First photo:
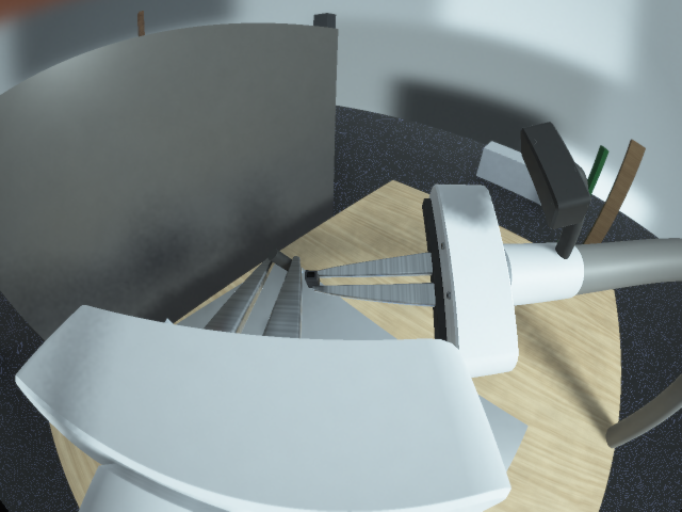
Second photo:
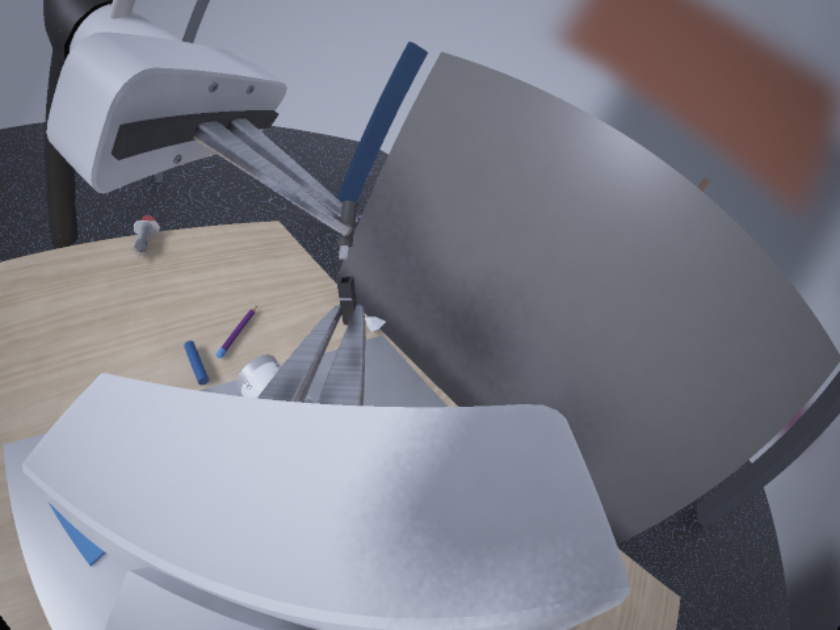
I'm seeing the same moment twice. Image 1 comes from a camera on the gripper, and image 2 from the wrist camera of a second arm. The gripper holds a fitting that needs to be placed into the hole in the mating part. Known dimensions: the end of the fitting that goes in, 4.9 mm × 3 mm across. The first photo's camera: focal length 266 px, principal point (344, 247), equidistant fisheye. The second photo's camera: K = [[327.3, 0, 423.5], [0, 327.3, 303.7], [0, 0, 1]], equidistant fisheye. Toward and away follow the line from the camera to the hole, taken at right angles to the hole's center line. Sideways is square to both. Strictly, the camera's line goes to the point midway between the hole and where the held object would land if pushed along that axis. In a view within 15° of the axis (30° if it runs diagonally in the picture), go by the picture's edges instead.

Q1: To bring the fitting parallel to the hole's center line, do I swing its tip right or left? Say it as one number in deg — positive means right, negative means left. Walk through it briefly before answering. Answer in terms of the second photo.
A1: Tip at (343, 259)
20 mm back along its center line: (348, 217)
If it were straight, that would be at (338, 218)
The difference has a component of 10.0 px right
At about 2.18 px/mm, that's 10.0 / 2.18 = 4.6 mm
Its back end leans asin(4.6 / 20) = 13° that way, so its tip points left
Final answer: 13

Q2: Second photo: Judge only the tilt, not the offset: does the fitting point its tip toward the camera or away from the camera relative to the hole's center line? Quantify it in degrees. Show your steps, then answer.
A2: If it were straight, the fitting would be seen about 67° from end-on
It's seen about 94° from end-on
Its back end leans 94 - 67 = 27° away from the camera, so its tip points toward the camera
Final answer: 27° toward

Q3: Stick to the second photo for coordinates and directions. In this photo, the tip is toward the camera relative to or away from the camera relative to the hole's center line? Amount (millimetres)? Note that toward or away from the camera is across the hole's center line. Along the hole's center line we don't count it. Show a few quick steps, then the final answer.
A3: The second photo: tip at (343, 259), hole at (345, 280)
The first photo: tip at (300, 272), hole at (310, 274)
Let g be the gap along the axis, d the offset away from the second photo's camera, and s the offset to the right in the second photo
s ≈ 0.0 mm
In the second photo it looks 9.8 mm out along the axis: 0.89 g + 0.45 d = 9.8
In the first photo it looks -5.4 mm across the axis (right is positive): -0.99 d + 0.13 s = -5.4
Solving: g = 8.3 mm, d = 5.5 mm
Final answer: 5.5 mm away
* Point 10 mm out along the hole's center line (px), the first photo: (309, 269)
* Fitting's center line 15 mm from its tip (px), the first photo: (285, 262)
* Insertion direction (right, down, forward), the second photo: [0.00, 0.85, 0.53]
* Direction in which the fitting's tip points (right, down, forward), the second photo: [-0.10, 0.99, 0.04]
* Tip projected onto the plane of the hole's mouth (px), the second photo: (344, 274)
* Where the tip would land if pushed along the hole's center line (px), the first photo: (302, 276)
